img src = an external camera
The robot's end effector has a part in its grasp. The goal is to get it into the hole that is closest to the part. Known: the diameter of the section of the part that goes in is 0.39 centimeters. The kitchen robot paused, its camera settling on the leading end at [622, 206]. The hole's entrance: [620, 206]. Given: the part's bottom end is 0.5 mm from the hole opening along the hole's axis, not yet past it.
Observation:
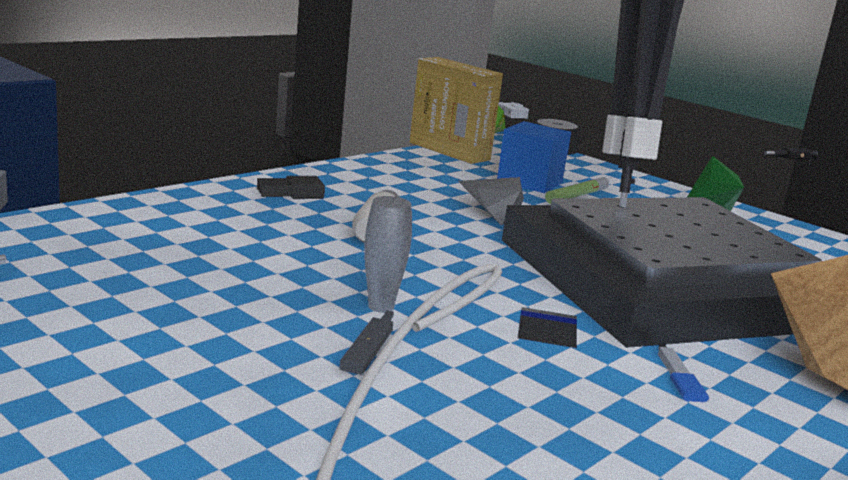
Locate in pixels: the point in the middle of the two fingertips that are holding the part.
[628, 155]

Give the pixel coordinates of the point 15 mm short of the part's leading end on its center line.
[626, 180]

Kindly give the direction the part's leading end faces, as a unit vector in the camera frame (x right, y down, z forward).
[-0.11, 0.98, 0.14]

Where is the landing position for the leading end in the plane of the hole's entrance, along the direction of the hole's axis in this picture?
[622, 207]

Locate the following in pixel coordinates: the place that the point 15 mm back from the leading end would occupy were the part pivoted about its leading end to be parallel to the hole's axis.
[627, 181]

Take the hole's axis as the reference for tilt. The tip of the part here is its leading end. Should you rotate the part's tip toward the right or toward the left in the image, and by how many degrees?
Toward the left, 3°
